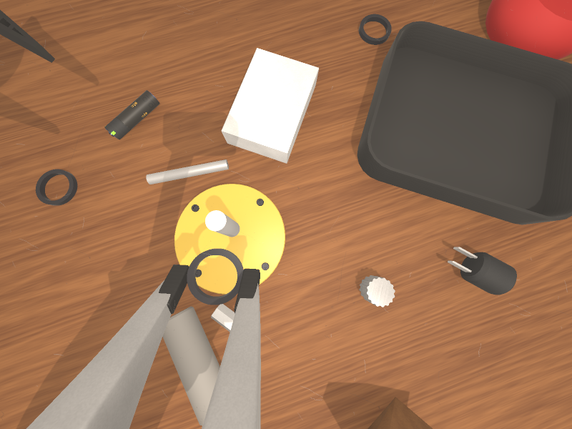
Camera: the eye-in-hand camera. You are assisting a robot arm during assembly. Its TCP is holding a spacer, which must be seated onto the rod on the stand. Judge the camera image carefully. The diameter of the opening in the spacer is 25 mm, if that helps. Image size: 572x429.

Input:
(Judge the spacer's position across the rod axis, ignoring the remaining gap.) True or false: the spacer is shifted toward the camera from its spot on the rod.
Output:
True

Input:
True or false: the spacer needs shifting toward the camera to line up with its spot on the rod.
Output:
False

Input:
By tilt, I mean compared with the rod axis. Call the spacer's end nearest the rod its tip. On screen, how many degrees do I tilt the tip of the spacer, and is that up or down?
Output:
6°, down

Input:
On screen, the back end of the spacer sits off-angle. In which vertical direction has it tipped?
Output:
Down

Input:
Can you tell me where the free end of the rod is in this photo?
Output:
(215, 220)

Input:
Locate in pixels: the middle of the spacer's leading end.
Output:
(217, 275)

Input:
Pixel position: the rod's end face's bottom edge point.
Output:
(214, 231)

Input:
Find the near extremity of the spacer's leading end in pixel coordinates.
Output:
(243, 277)

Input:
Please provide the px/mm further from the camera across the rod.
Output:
1.6

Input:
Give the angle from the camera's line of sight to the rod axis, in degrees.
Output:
17

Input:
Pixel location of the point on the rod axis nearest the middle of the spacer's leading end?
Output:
(214, 219)

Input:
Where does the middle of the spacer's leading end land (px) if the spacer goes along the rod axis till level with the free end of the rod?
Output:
(218, 274)

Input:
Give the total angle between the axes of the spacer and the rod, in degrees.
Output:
8
